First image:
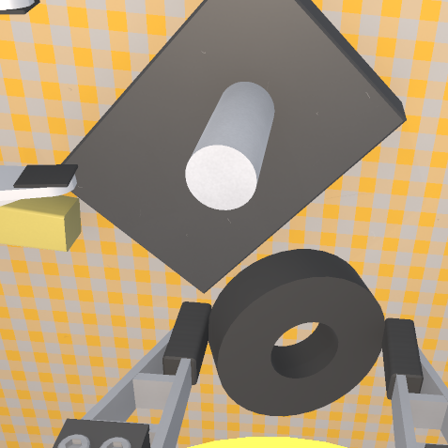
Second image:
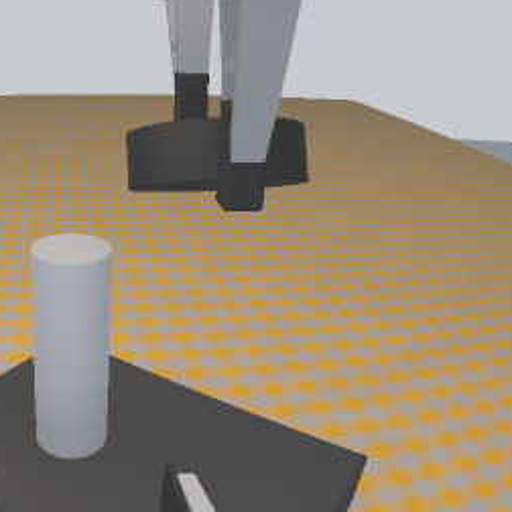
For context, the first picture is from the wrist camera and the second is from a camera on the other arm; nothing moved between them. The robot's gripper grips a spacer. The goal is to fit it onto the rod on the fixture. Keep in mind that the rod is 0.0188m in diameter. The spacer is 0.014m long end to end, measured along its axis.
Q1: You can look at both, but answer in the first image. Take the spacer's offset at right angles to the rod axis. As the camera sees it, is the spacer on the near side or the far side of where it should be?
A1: the far side

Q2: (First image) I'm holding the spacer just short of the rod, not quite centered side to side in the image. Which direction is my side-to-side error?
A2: Rightward.

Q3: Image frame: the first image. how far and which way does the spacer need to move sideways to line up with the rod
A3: 26.3 mm left

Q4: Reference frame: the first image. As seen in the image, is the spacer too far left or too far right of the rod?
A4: Too far right

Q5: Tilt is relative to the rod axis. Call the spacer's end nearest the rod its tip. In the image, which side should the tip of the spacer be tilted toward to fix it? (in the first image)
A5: Right

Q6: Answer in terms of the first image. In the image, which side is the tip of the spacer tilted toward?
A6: Left

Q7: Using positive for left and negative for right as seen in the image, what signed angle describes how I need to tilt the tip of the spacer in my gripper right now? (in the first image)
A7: -19.8°
